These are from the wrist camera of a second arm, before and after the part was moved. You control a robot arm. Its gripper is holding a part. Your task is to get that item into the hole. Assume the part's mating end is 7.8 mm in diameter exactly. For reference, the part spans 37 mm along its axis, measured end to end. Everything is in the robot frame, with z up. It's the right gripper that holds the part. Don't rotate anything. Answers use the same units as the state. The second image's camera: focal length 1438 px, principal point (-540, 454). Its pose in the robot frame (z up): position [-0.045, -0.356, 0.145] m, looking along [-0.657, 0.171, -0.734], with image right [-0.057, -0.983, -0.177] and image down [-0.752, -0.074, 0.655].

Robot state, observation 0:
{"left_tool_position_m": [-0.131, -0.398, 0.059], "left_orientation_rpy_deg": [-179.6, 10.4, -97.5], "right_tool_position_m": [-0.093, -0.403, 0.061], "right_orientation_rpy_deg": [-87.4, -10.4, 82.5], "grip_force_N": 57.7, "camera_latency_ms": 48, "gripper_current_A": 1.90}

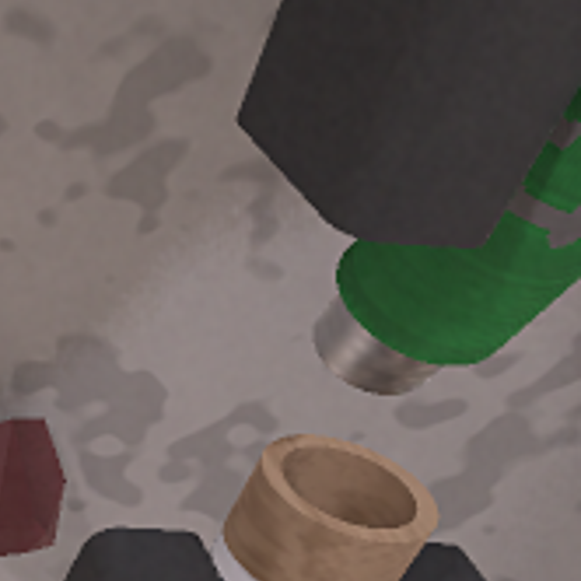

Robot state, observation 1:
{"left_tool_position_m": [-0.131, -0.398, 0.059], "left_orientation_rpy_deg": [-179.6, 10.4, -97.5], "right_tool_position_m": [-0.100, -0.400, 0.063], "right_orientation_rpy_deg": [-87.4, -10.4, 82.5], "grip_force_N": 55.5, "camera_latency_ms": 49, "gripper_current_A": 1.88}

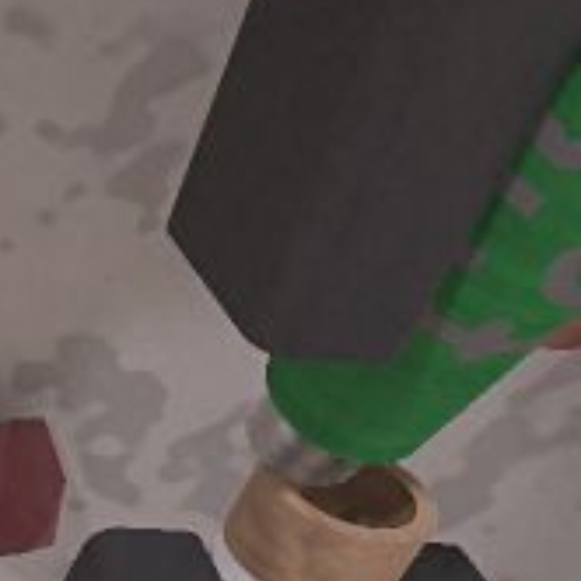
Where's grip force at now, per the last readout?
55.5 N
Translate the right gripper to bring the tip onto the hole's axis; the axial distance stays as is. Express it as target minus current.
[0.000, -0.003, 0.002]
